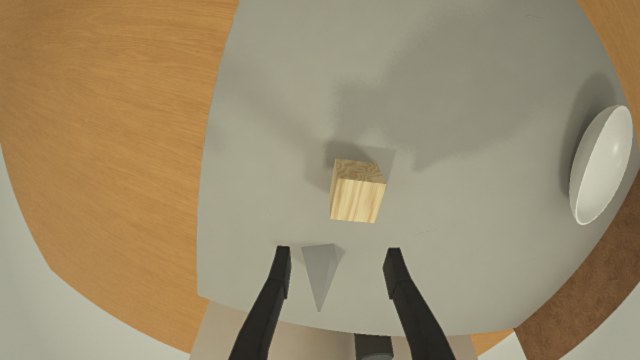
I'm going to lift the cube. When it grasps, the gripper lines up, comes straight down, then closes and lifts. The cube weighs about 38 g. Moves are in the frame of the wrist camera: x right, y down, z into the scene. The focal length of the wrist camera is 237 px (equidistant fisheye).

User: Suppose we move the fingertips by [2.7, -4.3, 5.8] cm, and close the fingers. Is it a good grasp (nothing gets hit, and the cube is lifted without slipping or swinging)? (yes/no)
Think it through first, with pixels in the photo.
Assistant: Open fingertips: [328, 188] and [397, 190]
Their height above the table: 2.2 cm
Way in: clear.
The fingers overlap it by 1.8 cm from their tips.
Width at the pads: 3.9 cm
Once gripped, the pads press on it head-on.
Weight: about 38 g
Center of mass: [354, 189], 0.2 cm horizontally from the middle of where it's gripped
The pads can hold that.
Answer: yes

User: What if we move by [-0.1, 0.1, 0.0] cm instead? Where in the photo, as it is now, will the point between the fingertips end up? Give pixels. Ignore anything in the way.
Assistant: [336, 260]

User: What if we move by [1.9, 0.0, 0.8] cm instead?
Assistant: [364, 254]
